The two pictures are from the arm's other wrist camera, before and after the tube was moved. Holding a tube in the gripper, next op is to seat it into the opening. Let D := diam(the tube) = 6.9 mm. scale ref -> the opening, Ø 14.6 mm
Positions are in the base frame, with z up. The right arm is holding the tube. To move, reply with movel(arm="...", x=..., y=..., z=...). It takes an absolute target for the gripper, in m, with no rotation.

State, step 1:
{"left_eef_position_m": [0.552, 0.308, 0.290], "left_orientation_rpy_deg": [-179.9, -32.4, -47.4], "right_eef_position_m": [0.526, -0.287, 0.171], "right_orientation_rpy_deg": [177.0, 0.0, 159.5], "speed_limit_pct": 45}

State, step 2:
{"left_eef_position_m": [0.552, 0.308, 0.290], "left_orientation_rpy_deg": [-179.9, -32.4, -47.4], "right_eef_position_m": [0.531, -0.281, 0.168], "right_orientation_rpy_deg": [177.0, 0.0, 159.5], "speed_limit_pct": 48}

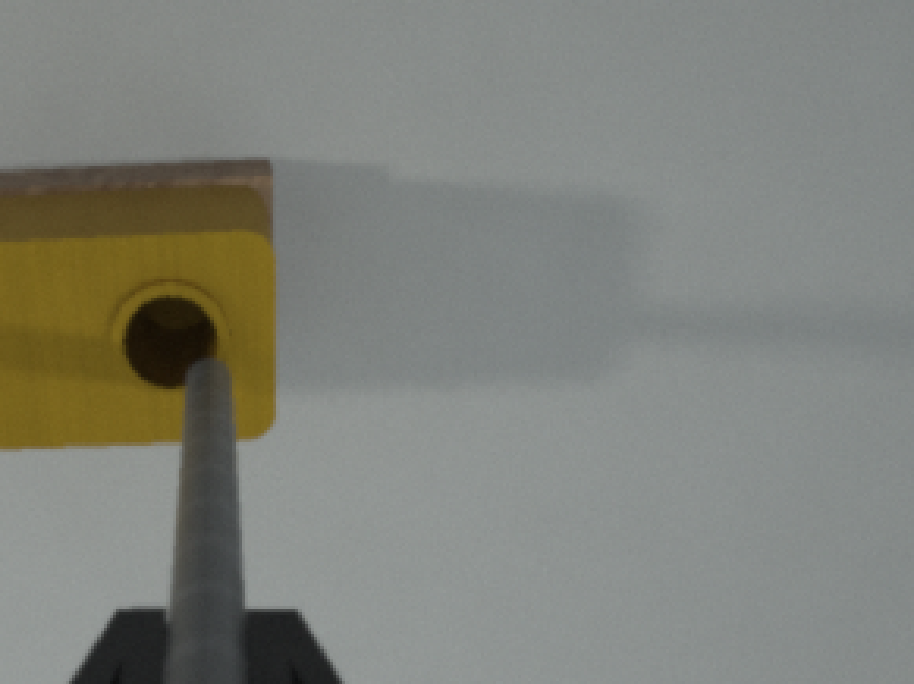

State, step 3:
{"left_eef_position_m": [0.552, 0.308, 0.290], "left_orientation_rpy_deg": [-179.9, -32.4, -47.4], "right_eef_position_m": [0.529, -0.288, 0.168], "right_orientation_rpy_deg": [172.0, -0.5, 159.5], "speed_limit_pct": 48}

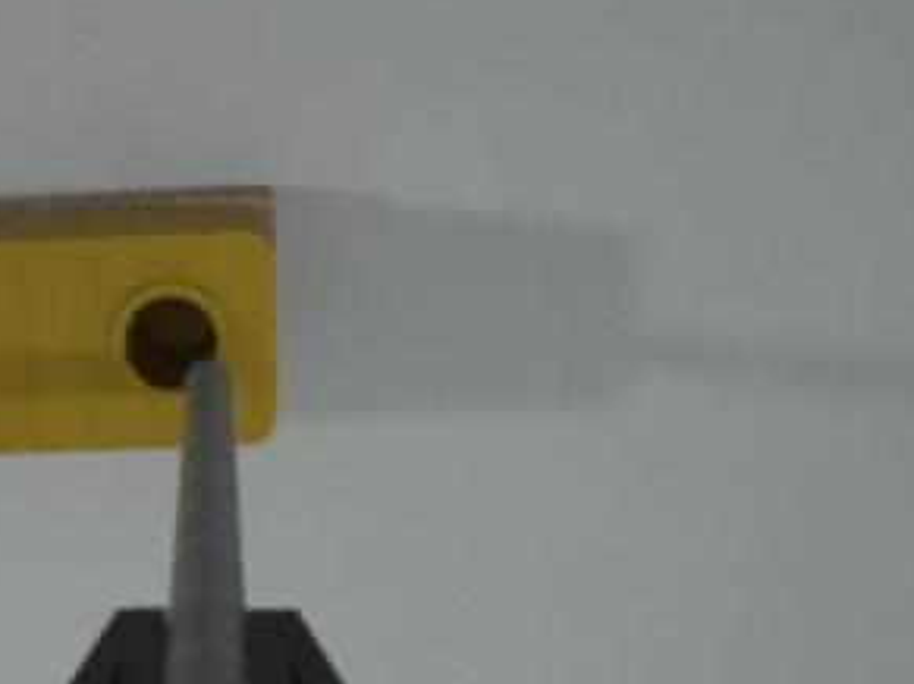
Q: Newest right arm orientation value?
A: [172.0, -0.5, 159.5]
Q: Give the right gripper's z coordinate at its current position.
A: 0.168
